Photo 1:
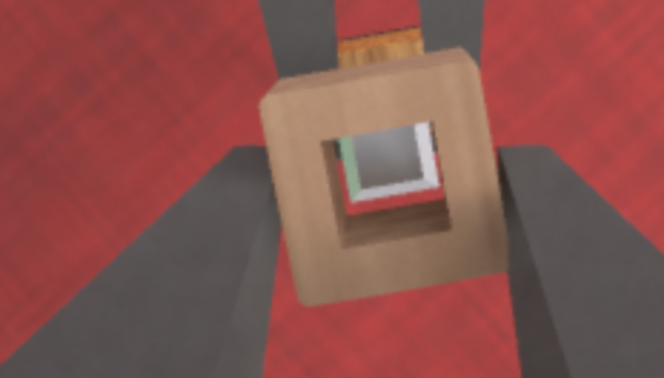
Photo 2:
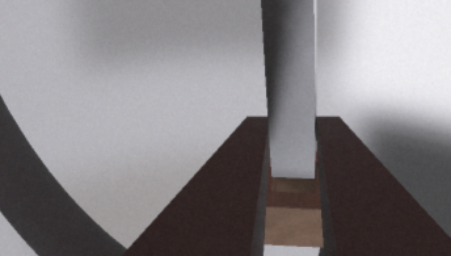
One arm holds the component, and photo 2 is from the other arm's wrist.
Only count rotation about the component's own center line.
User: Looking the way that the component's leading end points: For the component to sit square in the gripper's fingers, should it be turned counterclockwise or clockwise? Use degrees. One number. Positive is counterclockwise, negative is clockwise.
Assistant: -10.2
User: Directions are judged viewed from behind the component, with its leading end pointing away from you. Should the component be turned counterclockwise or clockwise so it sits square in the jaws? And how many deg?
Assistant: Clockwise, 10.2°
